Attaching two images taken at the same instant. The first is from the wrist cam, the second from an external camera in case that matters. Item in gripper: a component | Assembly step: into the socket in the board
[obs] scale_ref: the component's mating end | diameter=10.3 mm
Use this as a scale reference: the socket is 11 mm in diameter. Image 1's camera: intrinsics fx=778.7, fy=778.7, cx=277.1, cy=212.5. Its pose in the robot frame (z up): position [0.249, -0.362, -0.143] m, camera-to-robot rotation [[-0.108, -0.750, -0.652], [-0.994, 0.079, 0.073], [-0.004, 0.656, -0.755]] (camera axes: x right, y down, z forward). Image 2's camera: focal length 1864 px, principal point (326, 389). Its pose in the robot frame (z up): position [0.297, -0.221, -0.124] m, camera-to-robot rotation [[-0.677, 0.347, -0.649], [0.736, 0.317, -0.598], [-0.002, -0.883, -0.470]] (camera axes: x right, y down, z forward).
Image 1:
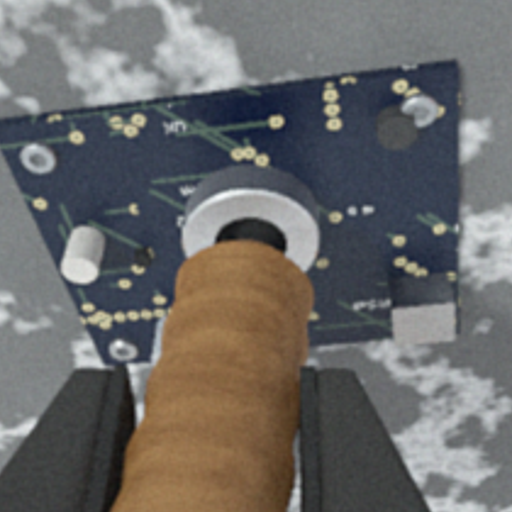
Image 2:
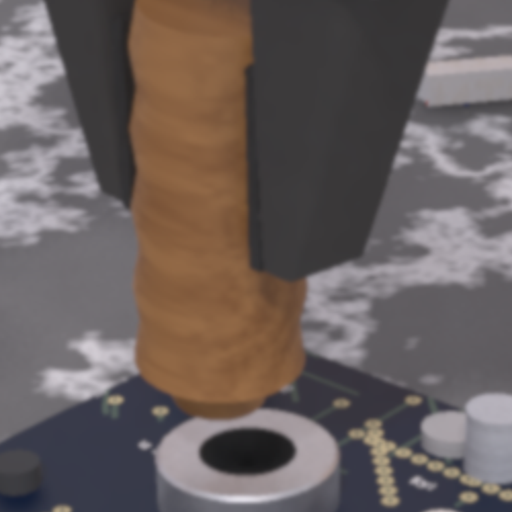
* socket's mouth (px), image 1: (250, 244)
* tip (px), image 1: (249, 266)
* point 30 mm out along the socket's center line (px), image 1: (243, 417)
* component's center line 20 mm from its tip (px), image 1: (227, 383)
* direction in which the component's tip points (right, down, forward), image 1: [0.10, -0.63, 0.77]
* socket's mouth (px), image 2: (247, 451)
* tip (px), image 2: (218, 395)
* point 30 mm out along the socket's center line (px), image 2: (241, 201)
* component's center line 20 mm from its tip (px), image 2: (221, 233)
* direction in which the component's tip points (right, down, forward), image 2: [-0.04, 0.83, 0.55]
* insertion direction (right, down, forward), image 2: [0.00, 0.88, 0.47]
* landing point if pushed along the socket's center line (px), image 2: (221, 461)
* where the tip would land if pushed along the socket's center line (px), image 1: (251, 226)
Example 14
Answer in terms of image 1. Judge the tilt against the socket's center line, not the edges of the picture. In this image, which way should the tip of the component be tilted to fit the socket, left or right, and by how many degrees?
Left, 5.8 degrees
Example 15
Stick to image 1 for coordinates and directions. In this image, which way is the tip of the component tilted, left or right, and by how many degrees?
Right, 5.8 degrees
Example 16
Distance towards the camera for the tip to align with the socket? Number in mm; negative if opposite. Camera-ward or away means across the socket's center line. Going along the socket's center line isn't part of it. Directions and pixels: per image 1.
-3.6
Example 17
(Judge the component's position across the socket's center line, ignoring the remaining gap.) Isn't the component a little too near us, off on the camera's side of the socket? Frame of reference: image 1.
Yes
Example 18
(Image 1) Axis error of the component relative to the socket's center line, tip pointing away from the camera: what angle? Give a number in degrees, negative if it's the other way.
+1.2
